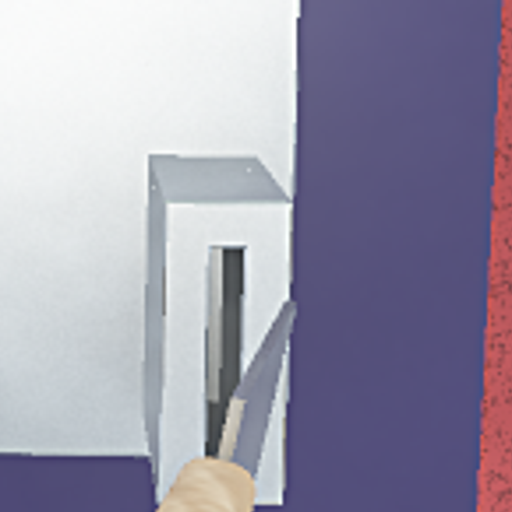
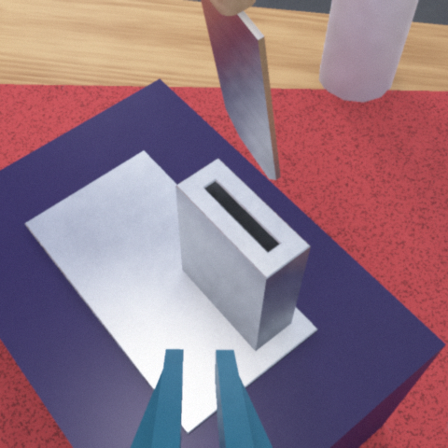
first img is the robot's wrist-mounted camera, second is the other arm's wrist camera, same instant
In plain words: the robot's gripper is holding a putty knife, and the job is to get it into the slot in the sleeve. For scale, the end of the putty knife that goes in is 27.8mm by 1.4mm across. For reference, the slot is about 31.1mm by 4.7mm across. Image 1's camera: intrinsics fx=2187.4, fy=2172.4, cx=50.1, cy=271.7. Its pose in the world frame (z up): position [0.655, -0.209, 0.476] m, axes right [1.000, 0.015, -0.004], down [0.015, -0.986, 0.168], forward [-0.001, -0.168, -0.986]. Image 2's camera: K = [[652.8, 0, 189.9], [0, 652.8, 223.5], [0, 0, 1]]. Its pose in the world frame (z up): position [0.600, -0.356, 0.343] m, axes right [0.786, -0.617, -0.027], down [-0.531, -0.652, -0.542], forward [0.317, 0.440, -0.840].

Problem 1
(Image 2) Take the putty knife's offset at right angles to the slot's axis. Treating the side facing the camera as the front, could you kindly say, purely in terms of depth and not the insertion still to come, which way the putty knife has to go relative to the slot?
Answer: Toward the front
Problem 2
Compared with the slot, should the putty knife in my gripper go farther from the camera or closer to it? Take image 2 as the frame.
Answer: It should go closer to the camera.
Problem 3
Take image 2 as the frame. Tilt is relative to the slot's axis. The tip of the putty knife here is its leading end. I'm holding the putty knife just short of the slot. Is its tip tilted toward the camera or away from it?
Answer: Away from the camera.
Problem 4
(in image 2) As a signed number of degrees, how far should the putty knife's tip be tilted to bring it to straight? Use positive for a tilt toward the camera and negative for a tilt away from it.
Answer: +8°
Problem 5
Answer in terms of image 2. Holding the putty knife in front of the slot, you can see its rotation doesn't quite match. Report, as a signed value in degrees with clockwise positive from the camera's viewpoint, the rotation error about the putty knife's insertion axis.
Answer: +11 degrees
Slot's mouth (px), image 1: (224, 355)
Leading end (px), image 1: (274, 389)
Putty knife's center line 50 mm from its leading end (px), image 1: (225, 489)
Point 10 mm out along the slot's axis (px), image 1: (230, 370)
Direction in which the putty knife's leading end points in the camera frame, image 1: [0.20, -0.17, 0.96]
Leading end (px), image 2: (254, 156)
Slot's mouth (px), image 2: (240, 214)
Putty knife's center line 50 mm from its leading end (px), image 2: (234, 40)
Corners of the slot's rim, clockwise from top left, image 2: (204, 187), (215, 180), (279, 243), (268, 251)
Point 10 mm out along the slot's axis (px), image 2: (242, 196)
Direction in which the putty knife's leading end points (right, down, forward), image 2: [0.18, 0.42, 0.89]
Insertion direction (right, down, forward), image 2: [0.03, 0.54, 0.84]
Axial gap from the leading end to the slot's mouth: 25 mm
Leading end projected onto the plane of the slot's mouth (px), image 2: (250, 205)
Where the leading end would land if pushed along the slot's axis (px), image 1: (257, 351)
